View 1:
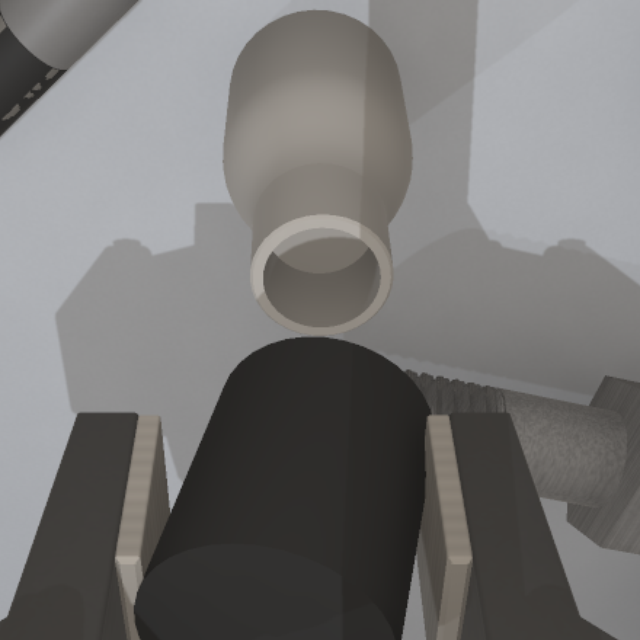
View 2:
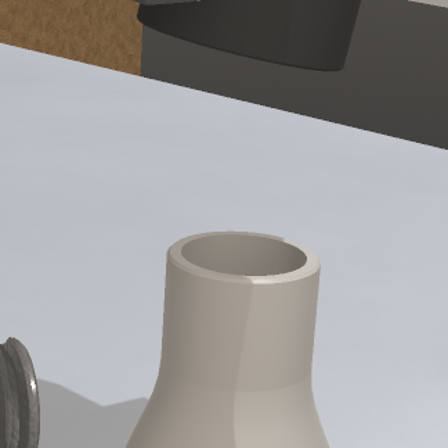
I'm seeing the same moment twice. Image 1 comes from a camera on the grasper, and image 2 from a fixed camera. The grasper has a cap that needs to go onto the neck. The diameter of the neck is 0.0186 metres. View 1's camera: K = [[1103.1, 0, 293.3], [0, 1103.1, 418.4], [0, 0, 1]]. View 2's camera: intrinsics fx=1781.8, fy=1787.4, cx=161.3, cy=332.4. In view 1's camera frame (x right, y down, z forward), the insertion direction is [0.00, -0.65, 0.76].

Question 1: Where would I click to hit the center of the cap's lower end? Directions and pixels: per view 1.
x=325, y=425
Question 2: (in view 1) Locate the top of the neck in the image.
x=321, y=279
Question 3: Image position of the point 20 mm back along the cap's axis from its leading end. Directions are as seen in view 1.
x=290, y=549
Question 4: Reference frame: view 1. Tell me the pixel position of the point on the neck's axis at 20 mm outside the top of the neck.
x=325, y=374
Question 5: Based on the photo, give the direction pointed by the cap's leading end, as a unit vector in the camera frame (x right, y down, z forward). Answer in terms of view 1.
[0.20, -0.62, 0.76]
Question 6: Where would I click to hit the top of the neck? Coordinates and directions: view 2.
x=243, y=254
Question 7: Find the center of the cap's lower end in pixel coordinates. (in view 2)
x=239, y=44
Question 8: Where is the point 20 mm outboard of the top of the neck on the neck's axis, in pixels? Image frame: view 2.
x=255, y=91
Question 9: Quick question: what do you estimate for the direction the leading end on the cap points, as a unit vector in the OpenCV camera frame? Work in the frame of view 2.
[-0.23, 0.94, 0.26]
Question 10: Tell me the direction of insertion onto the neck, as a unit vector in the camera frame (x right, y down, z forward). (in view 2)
[-0.05, 0.93, 0.36]
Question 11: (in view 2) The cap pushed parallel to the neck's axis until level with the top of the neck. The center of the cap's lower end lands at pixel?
x=226, y=245
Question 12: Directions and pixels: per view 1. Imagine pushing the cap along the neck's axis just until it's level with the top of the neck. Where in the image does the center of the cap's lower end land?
x=321, y=302
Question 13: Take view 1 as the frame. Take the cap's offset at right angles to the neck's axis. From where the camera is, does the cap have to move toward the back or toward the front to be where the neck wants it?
front
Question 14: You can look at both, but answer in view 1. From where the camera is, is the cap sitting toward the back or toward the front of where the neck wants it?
back
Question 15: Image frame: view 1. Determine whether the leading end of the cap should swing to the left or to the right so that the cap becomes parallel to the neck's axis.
Left
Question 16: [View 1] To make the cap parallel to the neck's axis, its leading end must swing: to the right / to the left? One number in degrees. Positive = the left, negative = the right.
12
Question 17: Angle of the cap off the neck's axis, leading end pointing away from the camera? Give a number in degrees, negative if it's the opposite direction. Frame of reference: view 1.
2
